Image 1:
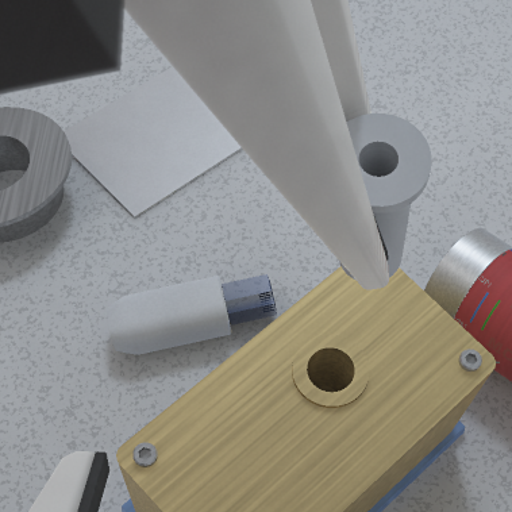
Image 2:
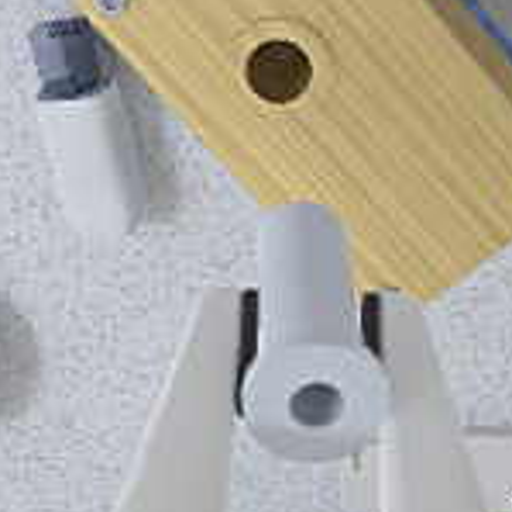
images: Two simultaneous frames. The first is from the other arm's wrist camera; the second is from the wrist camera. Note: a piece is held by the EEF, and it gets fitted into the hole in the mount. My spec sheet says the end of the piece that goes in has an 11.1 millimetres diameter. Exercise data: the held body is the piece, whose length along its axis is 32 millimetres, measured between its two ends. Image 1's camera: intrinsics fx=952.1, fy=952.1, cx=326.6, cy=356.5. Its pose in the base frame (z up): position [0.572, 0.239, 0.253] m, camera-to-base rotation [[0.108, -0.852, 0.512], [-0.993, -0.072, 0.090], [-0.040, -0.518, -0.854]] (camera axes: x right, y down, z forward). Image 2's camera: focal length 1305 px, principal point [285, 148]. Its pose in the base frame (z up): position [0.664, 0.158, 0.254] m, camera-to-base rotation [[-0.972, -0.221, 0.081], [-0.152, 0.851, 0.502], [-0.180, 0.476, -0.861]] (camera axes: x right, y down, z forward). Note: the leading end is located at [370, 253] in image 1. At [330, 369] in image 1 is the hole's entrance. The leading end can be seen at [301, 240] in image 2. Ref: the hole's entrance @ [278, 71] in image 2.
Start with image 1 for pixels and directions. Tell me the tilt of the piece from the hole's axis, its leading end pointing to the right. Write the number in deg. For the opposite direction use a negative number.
5
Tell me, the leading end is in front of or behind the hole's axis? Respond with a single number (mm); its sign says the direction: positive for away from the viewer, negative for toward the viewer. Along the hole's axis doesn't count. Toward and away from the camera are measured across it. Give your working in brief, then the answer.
Image 1: leading end at [370, 253], hole at [330, 369]
Image 2: leading end at [301, 240], hole at [278, 71]
Let g be the gap along the axis, d the offset away from image 1's camera, and s the offset to the right in image 1
s ≈ 1.4 mm
In image 1 it looks 21.1 mm out along the axis: 0.39 g + 0.92 d - 0.01 s = 21.1
In image 2 it looks 5.2 mm across the axis (right is positive): -0.98 d + 0.19 s = 5.2
Solving: g = 66.0 mm, d = -5.0 mm
So: -5.0
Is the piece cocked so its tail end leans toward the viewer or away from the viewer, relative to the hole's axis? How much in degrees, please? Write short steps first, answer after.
If it were straight, the piece would be seen about 30° from end-on
It's seen about 25° from end-on
Its tail end leans 30 - 25 = 5° toward the viewer, so its leading end points away from the viewer
So: toward, 5°
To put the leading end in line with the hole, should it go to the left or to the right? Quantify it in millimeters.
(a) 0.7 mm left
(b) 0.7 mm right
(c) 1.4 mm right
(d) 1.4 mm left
d
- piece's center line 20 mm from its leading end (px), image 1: [375, 198]
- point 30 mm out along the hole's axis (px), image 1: [345, 315]
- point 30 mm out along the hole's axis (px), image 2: [271, 134]
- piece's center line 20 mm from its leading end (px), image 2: [310, 337]
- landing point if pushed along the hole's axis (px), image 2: [309, 72]
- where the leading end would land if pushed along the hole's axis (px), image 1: [331, 390]
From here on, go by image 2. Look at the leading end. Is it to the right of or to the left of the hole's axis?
right
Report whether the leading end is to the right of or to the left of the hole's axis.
right
